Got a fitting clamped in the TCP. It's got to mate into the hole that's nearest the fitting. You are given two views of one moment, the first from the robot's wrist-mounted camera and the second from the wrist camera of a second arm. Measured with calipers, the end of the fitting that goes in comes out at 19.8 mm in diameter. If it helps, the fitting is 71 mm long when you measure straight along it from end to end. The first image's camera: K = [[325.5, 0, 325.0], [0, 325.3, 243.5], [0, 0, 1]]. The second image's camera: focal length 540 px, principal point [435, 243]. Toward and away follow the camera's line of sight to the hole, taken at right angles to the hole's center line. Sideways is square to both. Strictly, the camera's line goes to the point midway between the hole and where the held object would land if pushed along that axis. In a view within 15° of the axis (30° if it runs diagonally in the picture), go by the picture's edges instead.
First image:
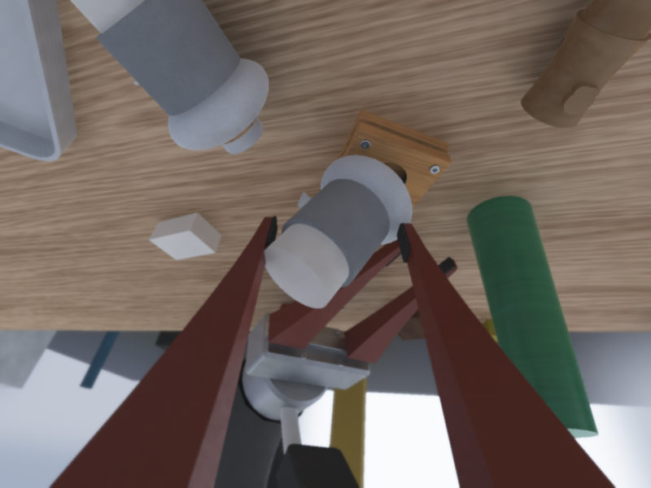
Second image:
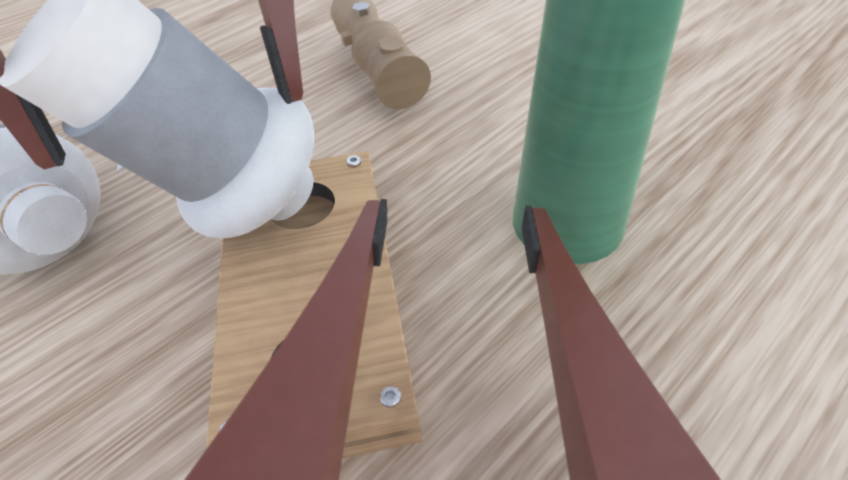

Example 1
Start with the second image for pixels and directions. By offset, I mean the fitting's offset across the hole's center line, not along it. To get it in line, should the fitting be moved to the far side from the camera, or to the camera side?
To the camera side, 1.4 mm.

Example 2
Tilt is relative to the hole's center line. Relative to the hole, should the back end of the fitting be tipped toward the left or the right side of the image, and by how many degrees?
Toward the right side, 29 degrees

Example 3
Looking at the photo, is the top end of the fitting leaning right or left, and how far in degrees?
Left, 29°

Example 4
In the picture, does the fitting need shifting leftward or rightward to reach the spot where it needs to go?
It needs shifting rightward.

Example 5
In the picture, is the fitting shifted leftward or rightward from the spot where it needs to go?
It's shifted leftward.

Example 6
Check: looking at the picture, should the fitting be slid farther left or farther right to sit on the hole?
Farther right
